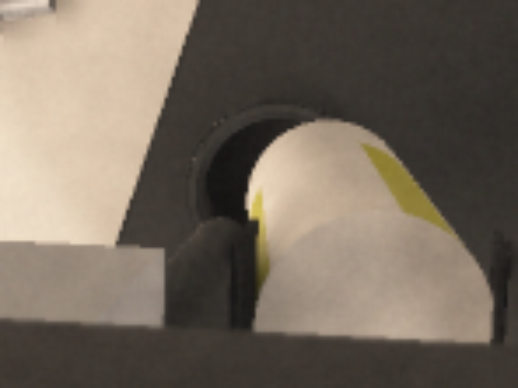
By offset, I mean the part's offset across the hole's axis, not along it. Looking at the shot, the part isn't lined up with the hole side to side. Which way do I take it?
Left

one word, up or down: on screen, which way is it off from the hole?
up
